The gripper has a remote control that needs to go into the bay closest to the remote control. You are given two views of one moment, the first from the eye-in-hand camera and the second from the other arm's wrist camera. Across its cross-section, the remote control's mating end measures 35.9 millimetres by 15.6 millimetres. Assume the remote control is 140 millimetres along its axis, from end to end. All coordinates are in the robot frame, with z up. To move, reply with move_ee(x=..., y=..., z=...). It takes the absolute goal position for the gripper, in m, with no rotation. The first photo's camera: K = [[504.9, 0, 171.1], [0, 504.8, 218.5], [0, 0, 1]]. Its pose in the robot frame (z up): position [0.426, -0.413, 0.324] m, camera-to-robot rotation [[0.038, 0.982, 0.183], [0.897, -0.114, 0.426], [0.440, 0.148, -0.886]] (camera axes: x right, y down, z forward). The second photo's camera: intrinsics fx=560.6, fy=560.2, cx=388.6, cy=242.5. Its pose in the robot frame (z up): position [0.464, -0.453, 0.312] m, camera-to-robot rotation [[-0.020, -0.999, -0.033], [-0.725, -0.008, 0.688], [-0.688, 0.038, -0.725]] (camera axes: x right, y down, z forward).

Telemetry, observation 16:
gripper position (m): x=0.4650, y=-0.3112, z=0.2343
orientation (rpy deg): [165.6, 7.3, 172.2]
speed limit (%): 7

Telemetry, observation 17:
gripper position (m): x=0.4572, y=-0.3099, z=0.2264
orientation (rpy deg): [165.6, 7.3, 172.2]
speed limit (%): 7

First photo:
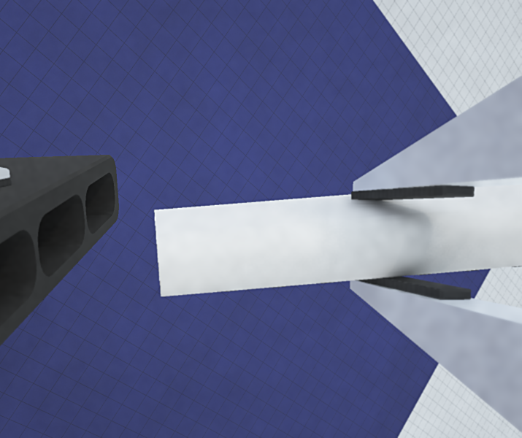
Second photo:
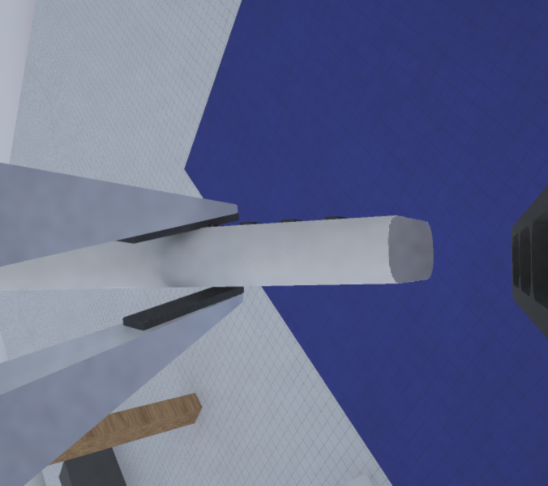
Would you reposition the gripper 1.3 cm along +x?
move_ee(x=0.4702, y=-0.3099, z=0.2264)
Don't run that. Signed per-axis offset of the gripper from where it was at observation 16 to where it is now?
x=-0.0078, y=0.0013, z=-0.0079
